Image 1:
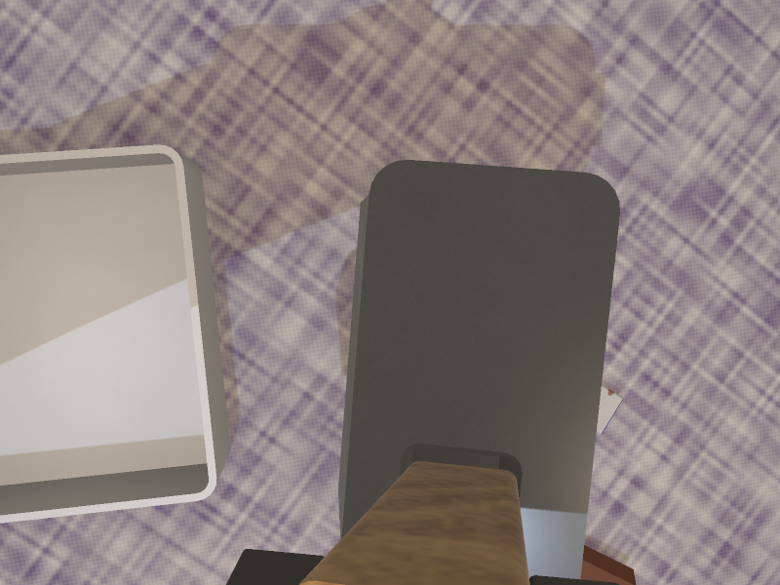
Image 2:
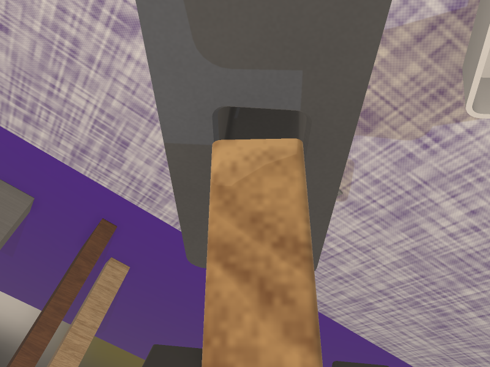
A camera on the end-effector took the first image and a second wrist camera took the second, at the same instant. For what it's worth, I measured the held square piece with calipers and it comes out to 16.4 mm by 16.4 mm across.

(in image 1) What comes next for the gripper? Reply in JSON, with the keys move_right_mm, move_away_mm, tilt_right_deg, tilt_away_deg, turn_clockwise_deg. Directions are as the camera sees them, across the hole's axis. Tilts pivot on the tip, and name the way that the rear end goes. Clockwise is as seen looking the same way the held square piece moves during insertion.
{"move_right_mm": -0.2, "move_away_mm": 0.0, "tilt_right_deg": 4, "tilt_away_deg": 10, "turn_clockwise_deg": 2}
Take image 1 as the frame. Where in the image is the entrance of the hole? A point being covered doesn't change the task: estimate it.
(457, 506)
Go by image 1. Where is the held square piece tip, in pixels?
(458, 521)
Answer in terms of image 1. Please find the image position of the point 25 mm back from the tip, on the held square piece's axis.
(444, 572)
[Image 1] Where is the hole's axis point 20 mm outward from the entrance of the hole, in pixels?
(458, 567)
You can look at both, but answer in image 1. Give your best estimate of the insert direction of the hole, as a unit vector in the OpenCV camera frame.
[0.10, -0.07, 0.99]
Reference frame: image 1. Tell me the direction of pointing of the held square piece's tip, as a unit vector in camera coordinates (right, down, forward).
[0.17, 0.11, 0.98]
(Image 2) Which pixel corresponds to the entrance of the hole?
(260, 144)
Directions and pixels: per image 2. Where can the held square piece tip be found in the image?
(257, 164)
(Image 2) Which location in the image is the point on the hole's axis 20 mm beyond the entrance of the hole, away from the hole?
(253, 225)
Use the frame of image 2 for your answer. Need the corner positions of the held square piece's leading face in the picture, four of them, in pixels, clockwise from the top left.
(211, 140), (303, 138), (296, 185), (218, 186)
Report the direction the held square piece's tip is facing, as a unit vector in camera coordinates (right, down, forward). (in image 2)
[0.00, -0.86, 0.51]
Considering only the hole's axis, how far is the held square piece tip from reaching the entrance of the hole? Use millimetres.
6 mm
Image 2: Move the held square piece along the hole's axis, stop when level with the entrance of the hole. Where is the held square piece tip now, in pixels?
(259, 144)
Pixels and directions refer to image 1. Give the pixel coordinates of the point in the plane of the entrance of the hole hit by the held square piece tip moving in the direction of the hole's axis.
(458, 506)
